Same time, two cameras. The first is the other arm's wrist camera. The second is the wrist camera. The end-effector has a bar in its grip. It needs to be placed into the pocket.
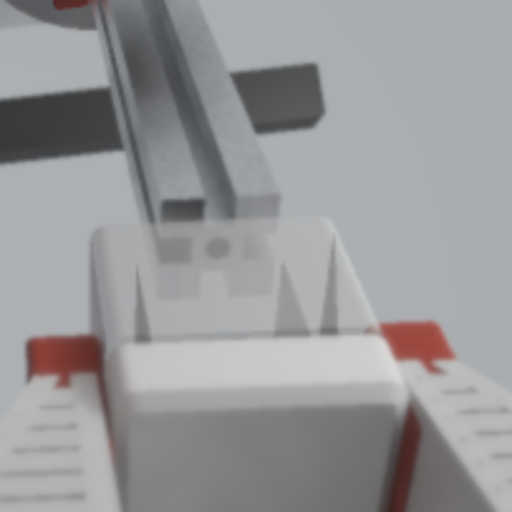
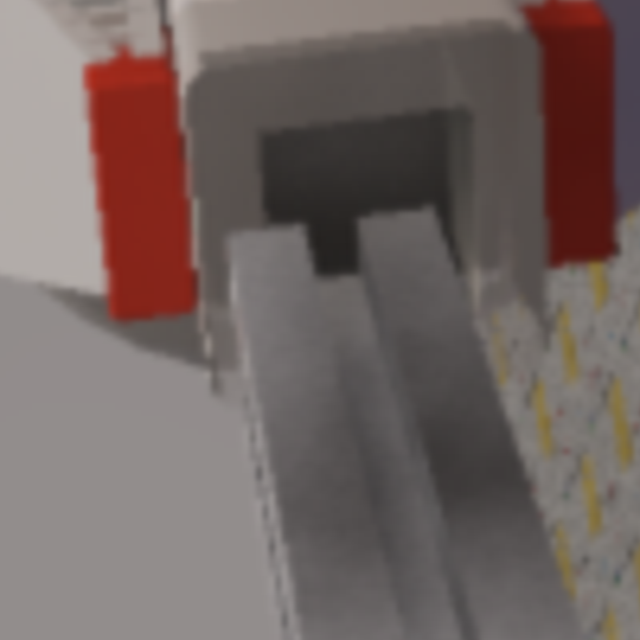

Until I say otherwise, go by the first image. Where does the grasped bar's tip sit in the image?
x=217, y=248
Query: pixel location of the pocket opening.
x=205, y=320
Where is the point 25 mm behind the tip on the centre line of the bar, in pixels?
x=190, y=161
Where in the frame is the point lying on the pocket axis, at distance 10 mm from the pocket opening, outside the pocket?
x=193, y=274
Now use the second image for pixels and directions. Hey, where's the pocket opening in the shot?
x=370, y=224
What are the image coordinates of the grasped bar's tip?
x=335, y=320
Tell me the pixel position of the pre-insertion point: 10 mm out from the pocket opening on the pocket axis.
x=382, y=264
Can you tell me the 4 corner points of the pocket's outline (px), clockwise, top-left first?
x=257, y=132, x=471, y=104, x=480, y=312, x=274, y=338
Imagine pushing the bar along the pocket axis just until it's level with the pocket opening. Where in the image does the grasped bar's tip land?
x=317, y=246
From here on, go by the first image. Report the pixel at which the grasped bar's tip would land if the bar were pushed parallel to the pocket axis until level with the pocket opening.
x=241, y=328
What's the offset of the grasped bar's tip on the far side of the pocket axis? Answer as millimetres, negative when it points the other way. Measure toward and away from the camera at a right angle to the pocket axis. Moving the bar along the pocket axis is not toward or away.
+2.4
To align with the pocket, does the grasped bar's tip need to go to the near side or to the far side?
Near side
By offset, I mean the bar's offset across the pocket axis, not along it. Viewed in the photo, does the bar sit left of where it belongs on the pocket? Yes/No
No
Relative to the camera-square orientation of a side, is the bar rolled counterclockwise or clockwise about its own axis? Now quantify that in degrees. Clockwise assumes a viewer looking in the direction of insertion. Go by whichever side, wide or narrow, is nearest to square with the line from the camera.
18° counterclockwise
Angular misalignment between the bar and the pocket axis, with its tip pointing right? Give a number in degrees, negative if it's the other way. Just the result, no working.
+1
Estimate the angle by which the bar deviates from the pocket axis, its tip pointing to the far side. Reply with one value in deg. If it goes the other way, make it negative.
-1
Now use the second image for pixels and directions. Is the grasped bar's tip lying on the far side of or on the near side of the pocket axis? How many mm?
0.4 mm to the far side
